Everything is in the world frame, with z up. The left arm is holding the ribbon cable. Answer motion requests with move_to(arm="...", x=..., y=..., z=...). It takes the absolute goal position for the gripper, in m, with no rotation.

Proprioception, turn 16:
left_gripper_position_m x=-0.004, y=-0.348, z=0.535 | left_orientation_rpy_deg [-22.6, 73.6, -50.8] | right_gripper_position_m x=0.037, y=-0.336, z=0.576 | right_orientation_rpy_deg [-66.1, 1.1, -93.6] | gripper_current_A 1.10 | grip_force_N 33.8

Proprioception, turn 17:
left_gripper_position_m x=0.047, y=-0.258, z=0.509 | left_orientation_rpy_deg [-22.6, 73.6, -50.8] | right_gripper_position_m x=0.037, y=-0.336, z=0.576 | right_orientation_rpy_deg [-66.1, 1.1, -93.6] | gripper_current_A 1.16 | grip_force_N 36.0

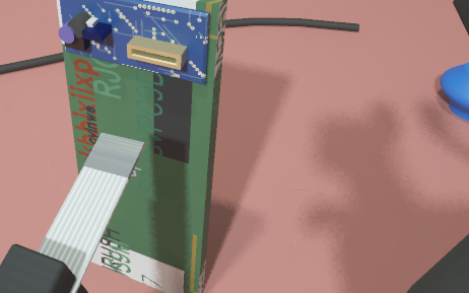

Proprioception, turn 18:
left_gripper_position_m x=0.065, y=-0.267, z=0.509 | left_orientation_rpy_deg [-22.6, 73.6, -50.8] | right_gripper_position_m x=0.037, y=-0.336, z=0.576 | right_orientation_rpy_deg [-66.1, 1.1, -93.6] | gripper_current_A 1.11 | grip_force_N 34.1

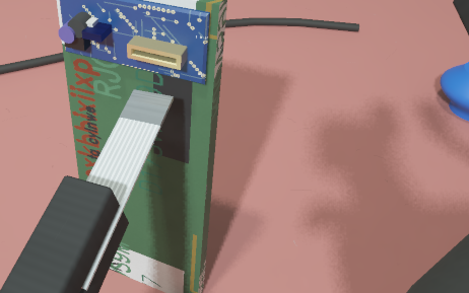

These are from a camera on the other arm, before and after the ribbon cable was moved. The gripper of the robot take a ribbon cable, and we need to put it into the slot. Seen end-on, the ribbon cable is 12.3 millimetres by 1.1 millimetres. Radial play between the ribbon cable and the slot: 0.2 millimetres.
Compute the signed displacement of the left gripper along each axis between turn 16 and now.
x=0.069, y=0.081, z=-0.026

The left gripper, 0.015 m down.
move_to(arm="left", x=0.065, y=-0.267, z=0.494)
